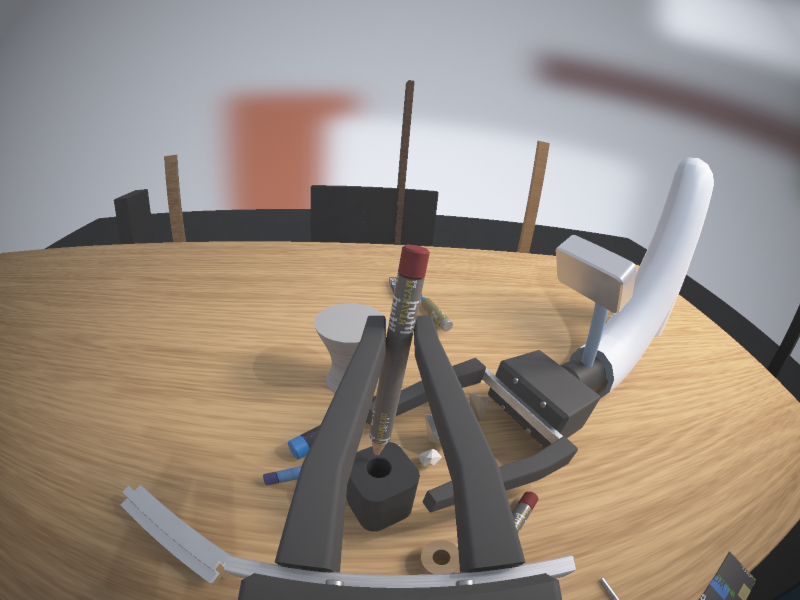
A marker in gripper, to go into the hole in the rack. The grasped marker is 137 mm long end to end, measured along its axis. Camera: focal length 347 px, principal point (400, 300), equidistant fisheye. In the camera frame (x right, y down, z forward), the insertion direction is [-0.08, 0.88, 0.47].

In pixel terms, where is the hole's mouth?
(378, 467)

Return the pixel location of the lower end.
(375, 457)

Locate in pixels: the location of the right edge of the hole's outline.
(390, 468)

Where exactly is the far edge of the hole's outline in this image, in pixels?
(379, 457)

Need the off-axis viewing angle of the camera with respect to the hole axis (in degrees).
34 degrees

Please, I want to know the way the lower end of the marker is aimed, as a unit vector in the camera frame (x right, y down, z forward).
[-0.17, 0.92, 0.35]

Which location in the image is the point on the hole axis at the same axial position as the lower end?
(378, 464)

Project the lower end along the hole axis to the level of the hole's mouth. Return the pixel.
(375, 461)

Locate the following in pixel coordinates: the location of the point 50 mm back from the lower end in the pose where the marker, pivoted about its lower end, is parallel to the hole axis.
(378, 406)

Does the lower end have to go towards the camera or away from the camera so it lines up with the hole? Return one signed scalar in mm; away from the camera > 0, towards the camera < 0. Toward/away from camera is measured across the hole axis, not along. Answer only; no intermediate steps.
-5.0

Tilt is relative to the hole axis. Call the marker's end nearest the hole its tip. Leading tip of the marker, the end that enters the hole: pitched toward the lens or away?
Toward the lens
